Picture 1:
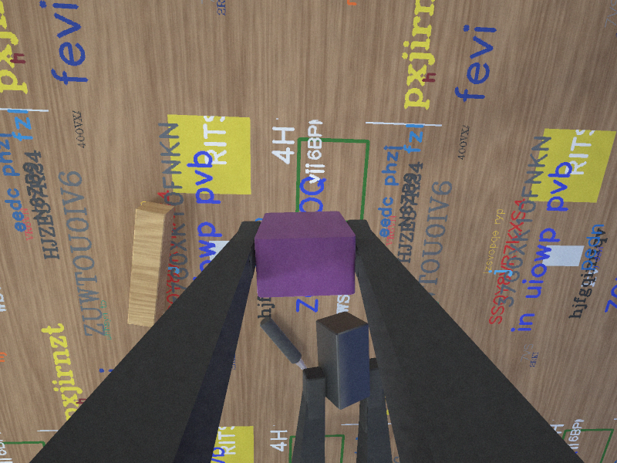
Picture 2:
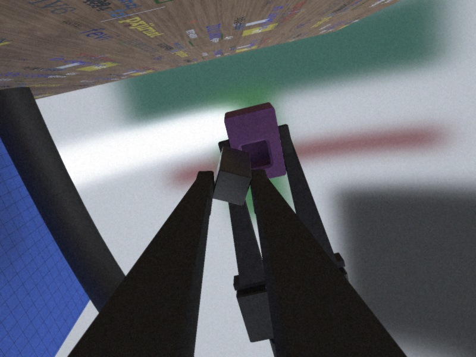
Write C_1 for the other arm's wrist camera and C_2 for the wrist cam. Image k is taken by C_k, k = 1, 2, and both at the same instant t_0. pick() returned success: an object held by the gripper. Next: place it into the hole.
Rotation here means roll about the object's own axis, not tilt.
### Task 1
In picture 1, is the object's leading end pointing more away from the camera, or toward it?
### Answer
toward
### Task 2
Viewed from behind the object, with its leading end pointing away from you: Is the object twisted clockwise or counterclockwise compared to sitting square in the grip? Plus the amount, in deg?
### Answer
clockwise, 16°
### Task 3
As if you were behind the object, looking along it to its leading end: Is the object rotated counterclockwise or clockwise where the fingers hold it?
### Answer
clockwise
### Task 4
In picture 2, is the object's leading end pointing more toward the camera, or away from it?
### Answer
away
